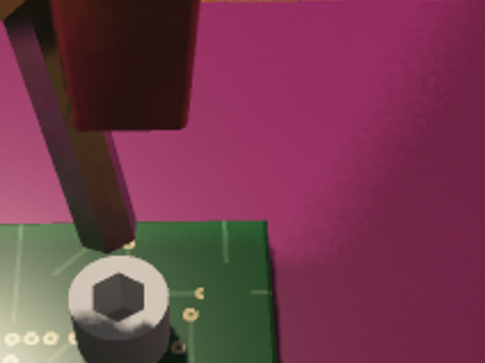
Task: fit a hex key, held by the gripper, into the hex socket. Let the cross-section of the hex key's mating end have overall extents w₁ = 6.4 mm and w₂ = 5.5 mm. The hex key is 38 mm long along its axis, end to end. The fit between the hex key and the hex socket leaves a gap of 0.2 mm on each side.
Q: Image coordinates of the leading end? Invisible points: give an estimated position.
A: (110, 235)

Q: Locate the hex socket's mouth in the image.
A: (118, 297)

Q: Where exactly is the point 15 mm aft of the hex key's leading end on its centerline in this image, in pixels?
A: (72, 115)

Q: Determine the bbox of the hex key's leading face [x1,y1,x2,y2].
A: [83, 215, 136, 256]

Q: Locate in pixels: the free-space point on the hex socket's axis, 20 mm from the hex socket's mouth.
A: (105, 187)

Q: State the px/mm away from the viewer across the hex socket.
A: 7.3

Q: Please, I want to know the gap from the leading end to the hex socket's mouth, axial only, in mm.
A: 13

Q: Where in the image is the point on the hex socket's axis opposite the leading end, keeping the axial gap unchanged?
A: (110, 230)

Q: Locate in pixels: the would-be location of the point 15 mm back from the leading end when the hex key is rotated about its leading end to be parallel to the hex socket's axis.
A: (98, 136)

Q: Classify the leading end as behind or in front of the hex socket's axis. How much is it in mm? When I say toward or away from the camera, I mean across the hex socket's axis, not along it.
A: 1 mm in front

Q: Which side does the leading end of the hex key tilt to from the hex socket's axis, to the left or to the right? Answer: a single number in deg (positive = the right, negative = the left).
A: 8

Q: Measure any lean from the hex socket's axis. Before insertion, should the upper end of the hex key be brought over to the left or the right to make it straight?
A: right

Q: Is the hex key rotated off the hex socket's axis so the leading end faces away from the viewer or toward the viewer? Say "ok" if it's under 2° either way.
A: toward

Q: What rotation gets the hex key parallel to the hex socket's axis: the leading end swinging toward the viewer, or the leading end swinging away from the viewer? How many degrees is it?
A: 13° away

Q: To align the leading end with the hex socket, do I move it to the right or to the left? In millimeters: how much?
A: 0 mm

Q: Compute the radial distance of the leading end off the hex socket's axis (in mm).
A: 1
